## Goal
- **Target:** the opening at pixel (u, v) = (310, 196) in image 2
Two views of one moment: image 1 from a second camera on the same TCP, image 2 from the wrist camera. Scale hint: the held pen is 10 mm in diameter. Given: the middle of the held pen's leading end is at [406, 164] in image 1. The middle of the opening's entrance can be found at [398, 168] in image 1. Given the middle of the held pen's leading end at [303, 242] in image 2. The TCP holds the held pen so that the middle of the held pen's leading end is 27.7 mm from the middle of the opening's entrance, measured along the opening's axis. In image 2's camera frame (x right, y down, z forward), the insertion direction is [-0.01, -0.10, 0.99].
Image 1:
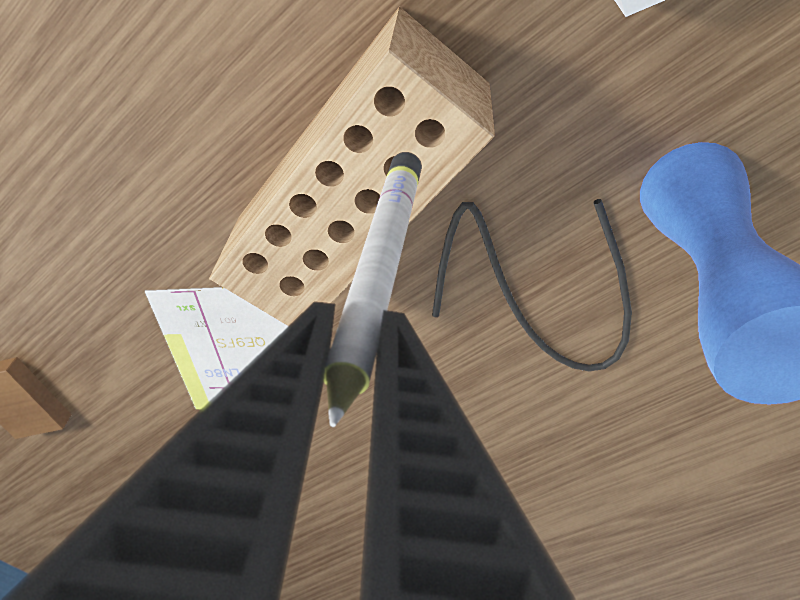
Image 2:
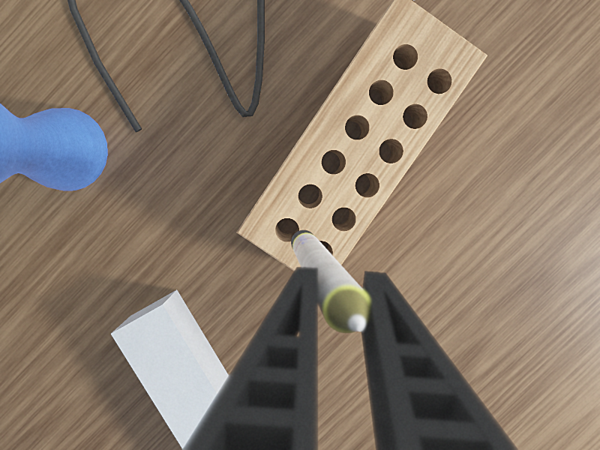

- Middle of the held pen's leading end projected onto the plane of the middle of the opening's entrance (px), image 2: [302, 233]
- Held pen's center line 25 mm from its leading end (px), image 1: [395, 203]
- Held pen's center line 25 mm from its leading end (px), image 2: [310, 252]
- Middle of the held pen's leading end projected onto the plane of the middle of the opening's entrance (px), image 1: [411, 128]
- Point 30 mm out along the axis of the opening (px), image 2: [312, 200]
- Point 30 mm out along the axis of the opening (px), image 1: [391, 211]
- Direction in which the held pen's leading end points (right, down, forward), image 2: [-0.08, -0.09, 0.99]

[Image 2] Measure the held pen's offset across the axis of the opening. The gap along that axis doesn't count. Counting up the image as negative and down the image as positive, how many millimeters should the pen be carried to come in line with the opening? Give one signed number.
-16.7 mm

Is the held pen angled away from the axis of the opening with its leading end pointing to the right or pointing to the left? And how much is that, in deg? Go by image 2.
4° left

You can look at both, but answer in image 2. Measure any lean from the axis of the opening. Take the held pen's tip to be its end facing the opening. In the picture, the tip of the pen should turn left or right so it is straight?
right

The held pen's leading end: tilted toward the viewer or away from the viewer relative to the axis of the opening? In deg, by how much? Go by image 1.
1° toward

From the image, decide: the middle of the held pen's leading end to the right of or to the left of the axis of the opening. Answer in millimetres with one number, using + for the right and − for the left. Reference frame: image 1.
2.8

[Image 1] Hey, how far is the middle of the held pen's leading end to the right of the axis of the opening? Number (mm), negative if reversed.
2.8
